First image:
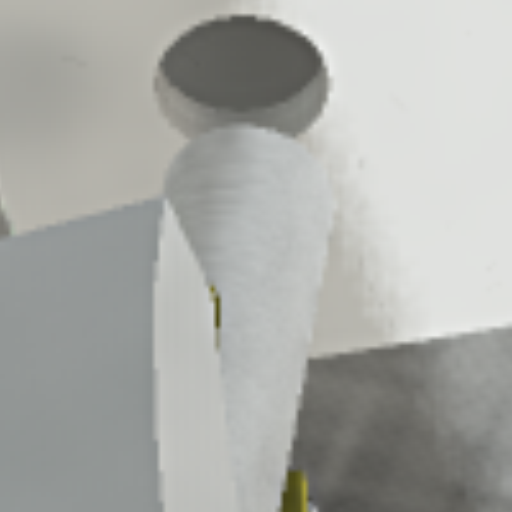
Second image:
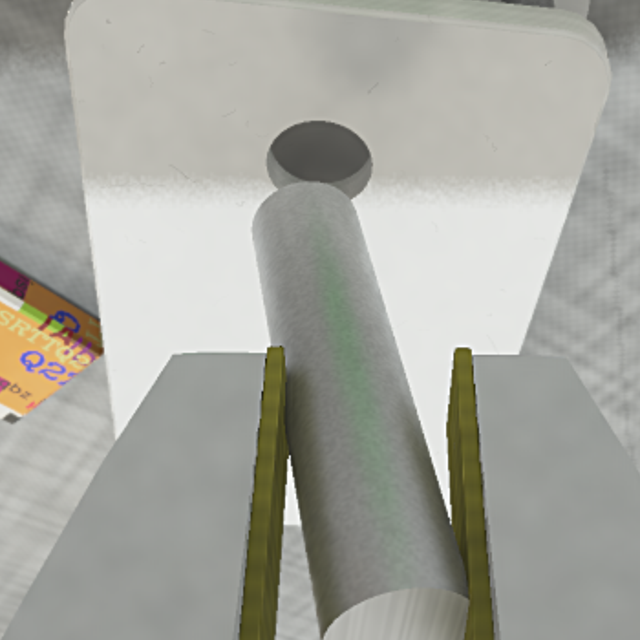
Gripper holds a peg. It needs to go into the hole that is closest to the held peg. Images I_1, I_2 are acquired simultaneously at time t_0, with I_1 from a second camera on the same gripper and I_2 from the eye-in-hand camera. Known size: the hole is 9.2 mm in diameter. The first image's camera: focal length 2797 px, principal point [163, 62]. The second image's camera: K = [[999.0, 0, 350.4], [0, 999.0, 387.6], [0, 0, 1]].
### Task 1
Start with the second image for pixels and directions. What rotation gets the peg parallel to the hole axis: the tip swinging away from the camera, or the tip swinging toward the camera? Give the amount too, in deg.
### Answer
toward, 6.0°
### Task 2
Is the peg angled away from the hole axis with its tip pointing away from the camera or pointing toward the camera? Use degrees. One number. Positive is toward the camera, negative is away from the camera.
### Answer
-6.0
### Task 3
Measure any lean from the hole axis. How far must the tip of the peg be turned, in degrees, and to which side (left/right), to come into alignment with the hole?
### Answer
10.3 degrees, right
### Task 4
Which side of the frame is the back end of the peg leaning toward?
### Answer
Right
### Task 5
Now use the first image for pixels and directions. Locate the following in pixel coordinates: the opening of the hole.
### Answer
[241, 85]
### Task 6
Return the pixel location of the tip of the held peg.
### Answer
[248, 200]
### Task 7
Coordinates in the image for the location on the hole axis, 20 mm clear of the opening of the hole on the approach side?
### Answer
[248, 354]
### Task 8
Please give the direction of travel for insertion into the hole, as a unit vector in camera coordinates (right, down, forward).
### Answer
[0.01, -0.62, 0.78]
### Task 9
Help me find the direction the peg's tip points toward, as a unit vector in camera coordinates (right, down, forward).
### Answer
[0.15, -0.49, 0.86]
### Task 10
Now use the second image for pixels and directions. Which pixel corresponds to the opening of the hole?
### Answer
[319, 165]
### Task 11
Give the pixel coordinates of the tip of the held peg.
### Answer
[305, 227]
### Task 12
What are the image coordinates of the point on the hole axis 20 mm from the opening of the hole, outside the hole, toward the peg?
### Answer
[308, 334]
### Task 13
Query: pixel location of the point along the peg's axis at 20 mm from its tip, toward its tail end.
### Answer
[346, 401]
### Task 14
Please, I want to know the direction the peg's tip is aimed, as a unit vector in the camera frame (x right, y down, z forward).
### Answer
[-0.17, -0.69, 0.70]
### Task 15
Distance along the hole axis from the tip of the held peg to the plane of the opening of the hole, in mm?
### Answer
8.2 mm
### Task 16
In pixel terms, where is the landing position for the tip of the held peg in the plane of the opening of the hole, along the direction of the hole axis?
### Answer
[309, 165]
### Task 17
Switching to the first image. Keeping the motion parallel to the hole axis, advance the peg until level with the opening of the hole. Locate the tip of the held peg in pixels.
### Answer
[245, 97]
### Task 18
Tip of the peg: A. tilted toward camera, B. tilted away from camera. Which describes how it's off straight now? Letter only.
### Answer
B
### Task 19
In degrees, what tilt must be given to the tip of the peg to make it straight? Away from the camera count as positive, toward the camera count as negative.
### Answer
-8.9°
